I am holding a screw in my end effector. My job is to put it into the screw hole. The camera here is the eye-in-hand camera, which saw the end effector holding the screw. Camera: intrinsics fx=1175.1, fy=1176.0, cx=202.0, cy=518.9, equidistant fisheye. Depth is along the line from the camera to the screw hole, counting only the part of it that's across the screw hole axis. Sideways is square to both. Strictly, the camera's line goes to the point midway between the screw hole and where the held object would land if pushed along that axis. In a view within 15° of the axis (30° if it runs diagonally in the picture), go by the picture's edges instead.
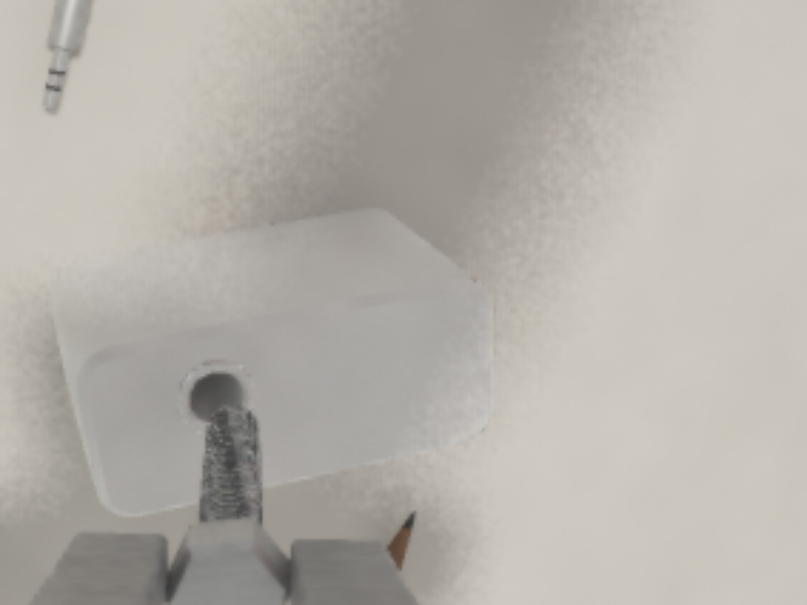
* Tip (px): (233, 429)
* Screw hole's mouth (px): (217, 399)
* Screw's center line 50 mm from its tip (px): (229, 550)
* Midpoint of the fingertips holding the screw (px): (228, 565)
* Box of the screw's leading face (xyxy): [207, 404, 258, 453]
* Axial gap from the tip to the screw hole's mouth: 1.26 cm
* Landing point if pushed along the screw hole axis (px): (217, 401)

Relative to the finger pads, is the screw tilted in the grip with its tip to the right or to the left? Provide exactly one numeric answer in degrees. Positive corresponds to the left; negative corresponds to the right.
0

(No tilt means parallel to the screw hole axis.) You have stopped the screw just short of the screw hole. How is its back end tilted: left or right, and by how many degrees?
Left, 10°

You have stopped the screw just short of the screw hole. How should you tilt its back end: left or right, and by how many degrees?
Right, 10°

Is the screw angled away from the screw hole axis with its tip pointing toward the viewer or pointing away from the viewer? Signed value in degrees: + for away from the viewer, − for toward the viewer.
11
